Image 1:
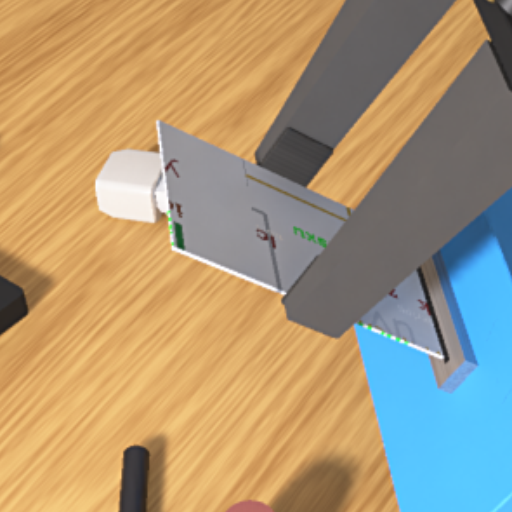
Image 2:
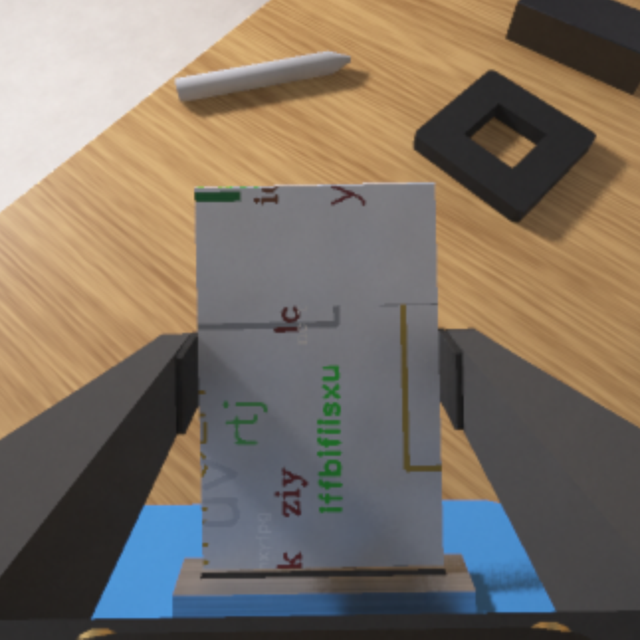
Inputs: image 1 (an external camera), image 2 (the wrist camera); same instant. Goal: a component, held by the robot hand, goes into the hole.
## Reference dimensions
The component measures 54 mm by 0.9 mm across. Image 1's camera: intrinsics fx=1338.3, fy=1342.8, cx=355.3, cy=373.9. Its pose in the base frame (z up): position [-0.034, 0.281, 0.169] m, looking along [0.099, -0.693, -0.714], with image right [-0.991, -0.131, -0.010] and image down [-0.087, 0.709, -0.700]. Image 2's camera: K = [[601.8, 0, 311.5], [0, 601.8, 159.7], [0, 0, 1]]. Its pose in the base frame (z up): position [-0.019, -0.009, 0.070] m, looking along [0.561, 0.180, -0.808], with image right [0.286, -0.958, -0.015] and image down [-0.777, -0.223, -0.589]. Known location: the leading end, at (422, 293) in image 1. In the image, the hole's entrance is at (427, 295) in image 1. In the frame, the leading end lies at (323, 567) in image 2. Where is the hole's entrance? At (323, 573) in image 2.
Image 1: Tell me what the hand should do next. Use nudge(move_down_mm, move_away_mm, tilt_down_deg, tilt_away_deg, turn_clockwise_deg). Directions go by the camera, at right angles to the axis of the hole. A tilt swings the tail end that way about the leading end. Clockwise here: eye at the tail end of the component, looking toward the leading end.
nudge(0.2, 0.1, 0, 0, 0)
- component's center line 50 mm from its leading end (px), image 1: (280, 231)
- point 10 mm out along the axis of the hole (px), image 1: (400, 283)
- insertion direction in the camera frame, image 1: [0.80, 0.31, 0.51]
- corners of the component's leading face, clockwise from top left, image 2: (209, 567), (436, 563), (437, 566), (209, 570)
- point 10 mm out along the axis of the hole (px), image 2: (322, 529)
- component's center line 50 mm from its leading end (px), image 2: (318, 344)
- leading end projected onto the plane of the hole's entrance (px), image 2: (323, 574)
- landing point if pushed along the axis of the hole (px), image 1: (427, 295)
